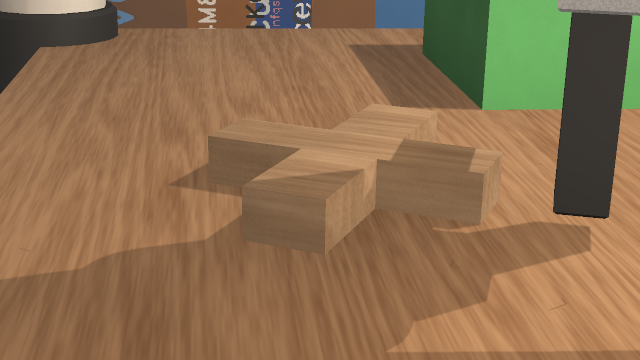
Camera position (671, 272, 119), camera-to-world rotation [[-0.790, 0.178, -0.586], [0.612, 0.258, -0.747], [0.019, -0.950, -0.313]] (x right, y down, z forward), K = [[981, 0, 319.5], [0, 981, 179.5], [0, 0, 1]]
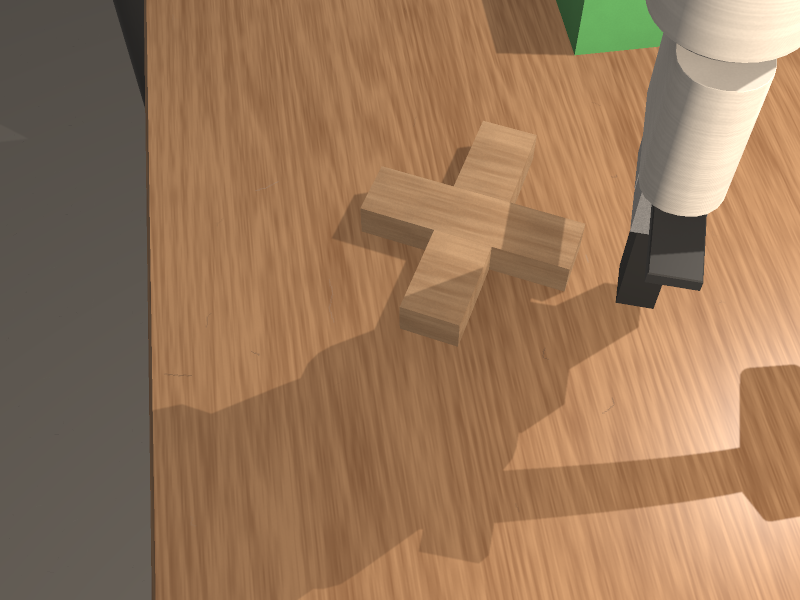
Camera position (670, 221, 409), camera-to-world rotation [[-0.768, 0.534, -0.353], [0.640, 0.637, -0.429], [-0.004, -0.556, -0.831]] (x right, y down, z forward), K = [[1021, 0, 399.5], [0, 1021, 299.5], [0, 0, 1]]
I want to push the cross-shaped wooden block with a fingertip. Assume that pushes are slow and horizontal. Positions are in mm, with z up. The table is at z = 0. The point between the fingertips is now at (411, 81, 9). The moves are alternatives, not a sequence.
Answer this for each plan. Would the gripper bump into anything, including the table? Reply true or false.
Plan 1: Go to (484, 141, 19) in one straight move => false
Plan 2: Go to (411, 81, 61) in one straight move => false
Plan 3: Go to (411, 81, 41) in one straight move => false
